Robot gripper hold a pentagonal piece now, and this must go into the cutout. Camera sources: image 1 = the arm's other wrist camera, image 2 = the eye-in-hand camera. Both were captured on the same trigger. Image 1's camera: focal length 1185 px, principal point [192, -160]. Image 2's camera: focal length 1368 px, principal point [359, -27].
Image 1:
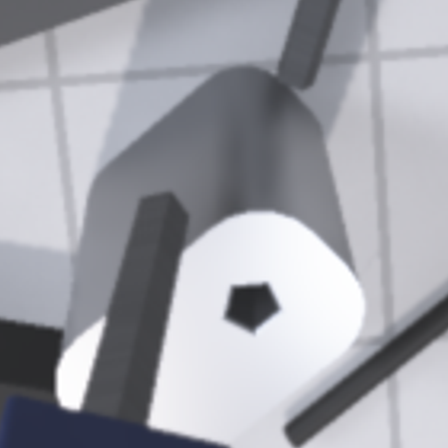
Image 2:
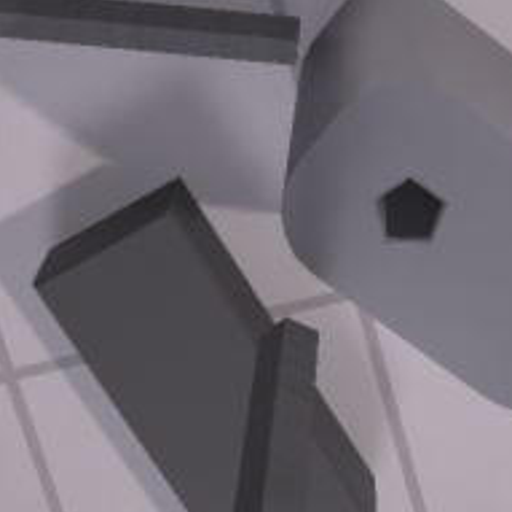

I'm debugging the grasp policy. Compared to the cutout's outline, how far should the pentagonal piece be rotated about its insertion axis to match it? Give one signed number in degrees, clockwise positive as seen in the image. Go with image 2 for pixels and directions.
11°

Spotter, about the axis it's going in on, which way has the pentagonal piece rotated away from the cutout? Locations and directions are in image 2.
Counterclockwise

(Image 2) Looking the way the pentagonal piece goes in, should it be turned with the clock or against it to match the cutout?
With it

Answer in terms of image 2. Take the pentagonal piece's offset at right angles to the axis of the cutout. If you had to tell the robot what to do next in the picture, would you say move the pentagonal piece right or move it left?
I'd say move it right.

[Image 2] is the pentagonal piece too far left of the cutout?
yes

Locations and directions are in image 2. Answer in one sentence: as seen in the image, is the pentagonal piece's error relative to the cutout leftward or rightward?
Its error is leftward.

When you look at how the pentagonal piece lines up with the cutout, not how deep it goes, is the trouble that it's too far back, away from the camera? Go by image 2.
Yes

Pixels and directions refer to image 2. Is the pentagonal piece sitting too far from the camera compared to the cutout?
Yes

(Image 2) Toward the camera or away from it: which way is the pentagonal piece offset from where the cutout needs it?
Away

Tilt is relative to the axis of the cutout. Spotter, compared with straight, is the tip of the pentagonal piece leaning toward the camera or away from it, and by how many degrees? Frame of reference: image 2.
Toward the camera, 6°
